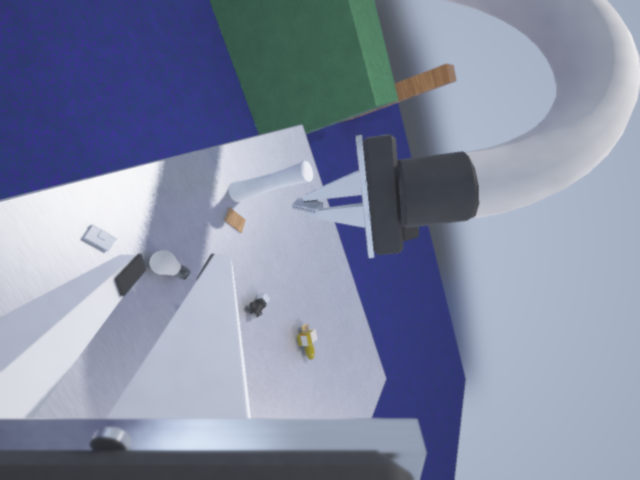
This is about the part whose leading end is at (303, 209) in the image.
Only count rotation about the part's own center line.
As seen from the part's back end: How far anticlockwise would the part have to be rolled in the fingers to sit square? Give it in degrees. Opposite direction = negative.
-14.3
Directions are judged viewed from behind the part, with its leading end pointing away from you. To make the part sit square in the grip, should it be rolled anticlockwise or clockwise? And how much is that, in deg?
clockwise, 14.3°
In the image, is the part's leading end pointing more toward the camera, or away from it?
toward
